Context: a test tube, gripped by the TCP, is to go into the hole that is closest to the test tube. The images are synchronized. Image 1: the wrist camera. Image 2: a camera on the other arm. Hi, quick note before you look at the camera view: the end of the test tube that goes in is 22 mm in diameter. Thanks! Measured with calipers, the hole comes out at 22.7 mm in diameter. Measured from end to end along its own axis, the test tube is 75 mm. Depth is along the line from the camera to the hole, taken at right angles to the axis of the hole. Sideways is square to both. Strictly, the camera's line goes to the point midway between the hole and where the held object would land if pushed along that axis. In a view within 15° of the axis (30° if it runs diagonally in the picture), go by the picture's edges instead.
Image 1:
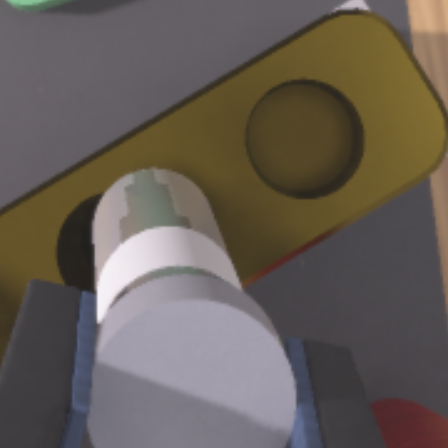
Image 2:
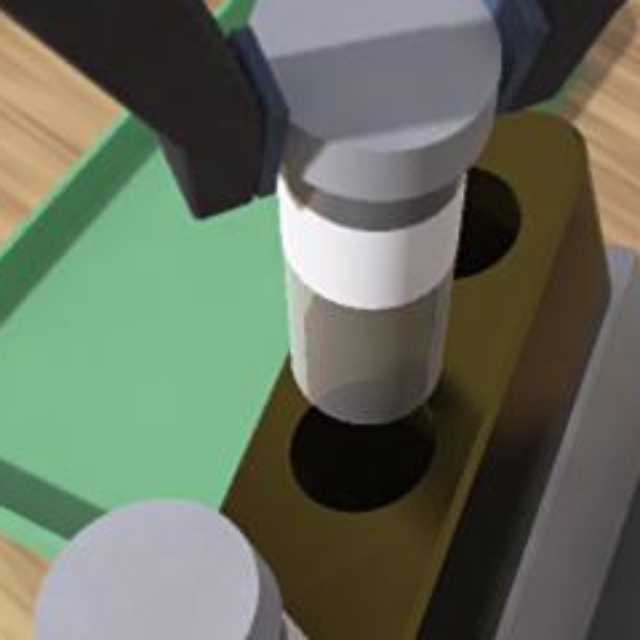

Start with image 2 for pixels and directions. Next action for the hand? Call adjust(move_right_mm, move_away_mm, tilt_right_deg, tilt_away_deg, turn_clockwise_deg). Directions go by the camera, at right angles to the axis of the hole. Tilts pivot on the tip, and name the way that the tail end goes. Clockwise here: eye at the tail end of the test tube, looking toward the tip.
adjust(-6.4, -7.5, -12, 10, 0)
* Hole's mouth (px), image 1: [114, 252]
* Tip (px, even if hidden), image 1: [153, 226]
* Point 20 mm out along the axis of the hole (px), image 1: [101, 263]
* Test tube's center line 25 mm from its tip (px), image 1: [162, 271]
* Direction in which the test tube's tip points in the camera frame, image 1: [-0.06, -0.06, 1.00]
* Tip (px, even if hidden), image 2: [367, 360]
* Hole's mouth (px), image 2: [362, 444]
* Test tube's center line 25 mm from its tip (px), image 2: [369, 278]
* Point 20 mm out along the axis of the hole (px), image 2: [328, 382]
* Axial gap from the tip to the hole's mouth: 9.1 mm
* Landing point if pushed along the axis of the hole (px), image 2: [381, 388]
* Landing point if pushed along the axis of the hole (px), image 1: [157, 222]
